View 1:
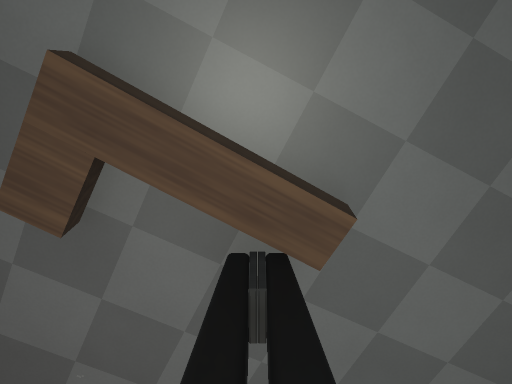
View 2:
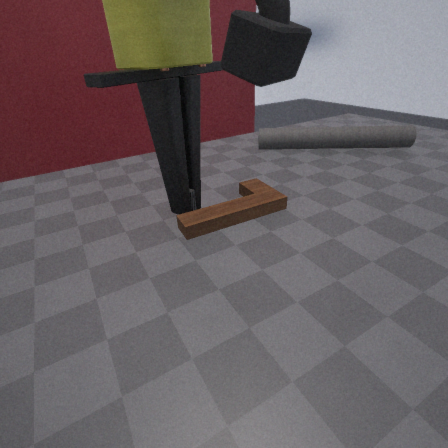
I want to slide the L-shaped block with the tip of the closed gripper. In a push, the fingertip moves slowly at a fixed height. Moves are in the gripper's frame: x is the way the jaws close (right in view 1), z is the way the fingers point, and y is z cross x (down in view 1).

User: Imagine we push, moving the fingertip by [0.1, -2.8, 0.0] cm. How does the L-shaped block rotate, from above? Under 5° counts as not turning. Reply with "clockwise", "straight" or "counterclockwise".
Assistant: counterclockwise

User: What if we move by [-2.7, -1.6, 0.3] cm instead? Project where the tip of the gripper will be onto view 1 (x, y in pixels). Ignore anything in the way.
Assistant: [168, 225]

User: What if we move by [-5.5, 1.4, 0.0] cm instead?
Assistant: [85, 313]

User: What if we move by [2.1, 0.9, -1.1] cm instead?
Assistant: [332, 322]
